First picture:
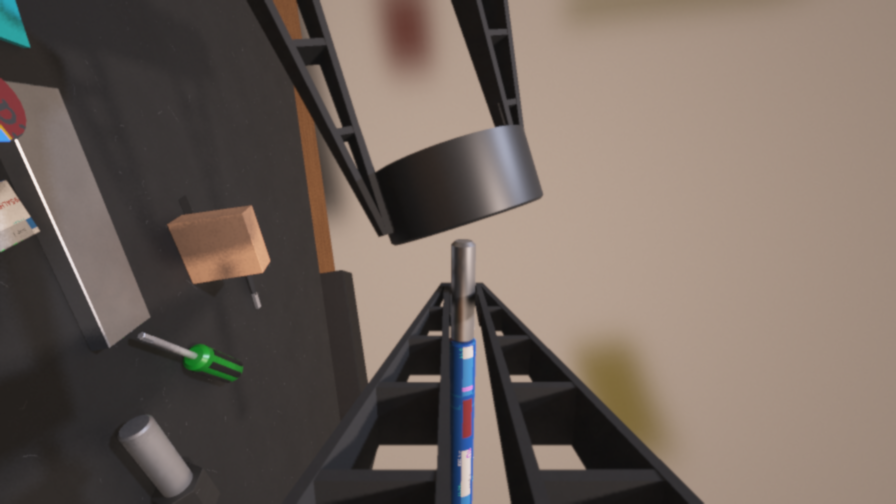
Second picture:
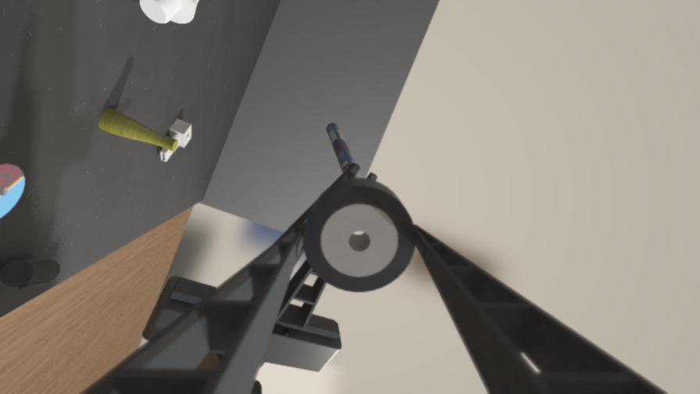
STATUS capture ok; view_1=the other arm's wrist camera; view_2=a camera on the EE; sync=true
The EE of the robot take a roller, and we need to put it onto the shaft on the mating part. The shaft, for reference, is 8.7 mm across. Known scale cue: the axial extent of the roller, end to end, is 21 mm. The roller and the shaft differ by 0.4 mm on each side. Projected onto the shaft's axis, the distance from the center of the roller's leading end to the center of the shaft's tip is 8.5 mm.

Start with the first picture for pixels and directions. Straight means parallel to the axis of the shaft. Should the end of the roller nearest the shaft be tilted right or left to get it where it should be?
left
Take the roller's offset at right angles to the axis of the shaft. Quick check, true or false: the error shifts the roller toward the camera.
True
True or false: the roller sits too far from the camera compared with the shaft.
False
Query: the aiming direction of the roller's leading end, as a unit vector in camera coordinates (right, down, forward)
[0.31, 0.95, 0.09]
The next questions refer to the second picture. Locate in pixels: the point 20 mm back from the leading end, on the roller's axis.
(359, 240)
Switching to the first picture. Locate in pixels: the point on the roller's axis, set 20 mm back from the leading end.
(447, 160)
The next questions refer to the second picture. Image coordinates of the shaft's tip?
(364, 202)
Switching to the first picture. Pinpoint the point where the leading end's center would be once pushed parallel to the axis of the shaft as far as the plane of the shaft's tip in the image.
(466, 247)
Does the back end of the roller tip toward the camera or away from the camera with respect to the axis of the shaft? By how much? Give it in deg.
away, 8 deg
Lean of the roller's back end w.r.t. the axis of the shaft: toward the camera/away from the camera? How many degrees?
away, 8 deg
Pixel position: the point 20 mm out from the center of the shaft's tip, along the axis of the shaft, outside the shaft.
(464, 182)
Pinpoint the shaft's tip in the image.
(463, 240)
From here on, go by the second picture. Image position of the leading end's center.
(357, 225)
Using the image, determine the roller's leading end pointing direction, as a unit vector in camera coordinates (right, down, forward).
[0.00, -0.23, 0.97]
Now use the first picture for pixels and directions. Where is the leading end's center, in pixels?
(466, 221)
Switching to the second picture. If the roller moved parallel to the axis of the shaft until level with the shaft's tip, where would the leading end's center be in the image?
(354, 216)
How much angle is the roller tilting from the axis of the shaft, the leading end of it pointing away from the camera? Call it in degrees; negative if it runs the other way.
+20
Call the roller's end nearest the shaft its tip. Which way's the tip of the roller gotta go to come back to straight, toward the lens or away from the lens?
Toward
